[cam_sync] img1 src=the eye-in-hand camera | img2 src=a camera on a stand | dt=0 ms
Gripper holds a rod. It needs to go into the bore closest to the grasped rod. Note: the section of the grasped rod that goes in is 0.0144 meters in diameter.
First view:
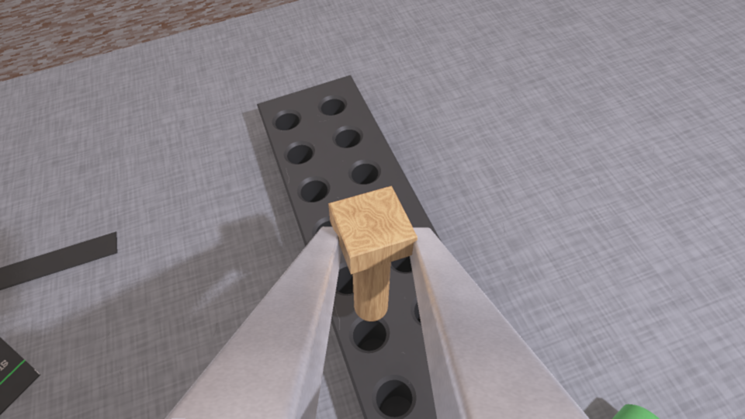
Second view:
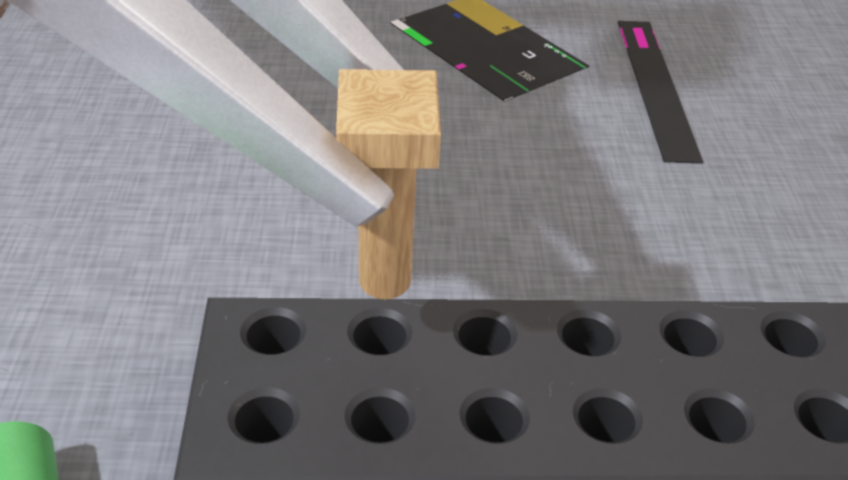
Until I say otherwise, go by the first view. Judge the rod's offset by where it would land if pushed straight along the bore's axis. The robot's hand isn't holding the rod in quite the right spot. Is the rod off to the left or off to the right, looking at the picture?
It's off to the right.
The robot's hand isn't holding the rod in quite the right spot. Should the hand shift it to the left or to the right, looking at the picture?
It should shift it to the left.
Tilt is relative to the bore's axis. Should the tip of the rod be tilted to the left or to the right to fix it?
The tip should be tilted to the right.
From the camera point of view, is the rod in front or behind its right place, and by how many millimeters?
Behind, 2 mm
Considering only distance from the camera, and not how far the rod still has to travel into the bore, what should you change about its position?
Move it closer to the camera
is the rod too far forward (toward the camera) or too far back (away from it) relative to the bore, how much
too far back, 2 mm
